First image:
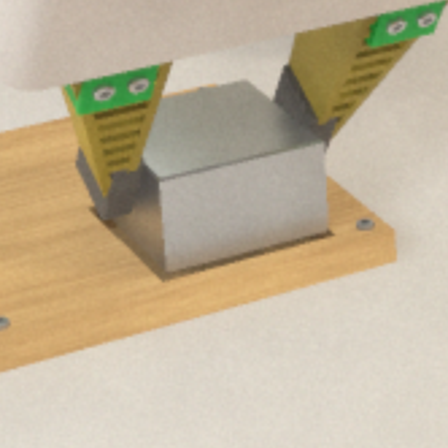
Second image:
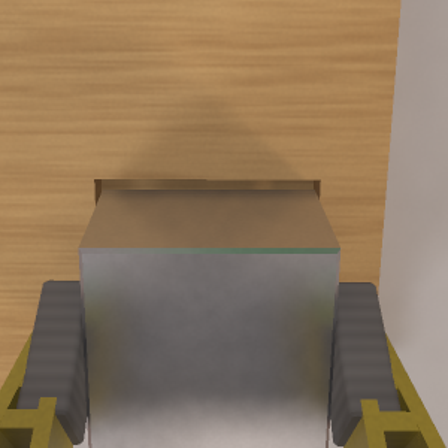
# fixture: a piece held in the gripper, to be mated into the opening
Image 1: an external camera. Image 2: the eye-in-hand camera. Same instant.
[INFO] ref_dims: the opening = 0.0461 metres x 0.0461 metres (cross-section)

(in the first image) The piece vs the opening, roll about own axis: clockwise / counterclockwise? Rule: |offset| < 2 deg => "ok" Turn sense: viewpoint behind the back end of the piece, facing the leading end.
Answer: ok
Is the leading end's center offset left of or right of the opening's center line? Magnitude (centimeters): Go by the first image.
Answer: right, 0.03 cm
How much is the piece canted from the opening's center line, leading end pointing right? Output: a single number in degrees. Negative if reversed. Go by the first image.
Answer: 0
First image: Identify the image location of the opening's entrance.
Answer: x=210, y=221
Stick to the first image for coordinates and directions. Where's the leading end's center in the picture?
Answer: x=211, y=219
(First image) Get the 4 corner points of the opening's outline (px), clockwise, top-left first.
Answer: x=87, y=207, x=254, y=165, x=336, y=235, x=162, y=282
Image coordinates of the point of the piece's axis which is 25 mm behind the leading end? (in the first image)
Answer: x=205, y=127
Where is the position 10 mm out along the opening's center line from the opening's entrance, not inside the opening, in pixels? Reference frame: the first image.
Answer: x=207, y=184
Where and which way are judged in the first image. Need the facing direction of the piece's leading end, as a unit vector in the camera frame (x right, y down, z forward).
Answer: [-0.03, 0.87, 0.49]
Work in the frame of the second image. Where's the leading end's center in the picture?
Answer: x=208, y=282
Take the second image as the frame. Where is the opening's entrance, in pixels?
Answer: x=207, y=281
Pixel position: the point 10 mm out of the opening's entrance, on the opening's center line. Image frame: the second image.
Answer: x=206, y=309
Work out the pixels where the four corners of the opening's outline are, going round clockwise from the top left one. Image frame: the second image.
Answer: x=94, y=179, x=320, y=180, x=310, y=375, x=102, y=374
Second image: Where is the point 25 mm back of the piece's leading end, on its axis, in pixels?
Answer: x=209, y=362
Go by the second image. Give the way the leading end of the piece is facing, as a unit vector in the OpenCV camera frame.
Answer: [-0.01, -0.23, 0.97]
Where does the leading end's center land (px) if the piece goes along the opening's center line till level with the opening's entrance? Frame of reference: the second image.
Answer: x=208, y=281
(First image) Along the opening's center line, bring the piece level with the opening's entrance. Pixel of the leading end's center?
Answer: x=211, y=221
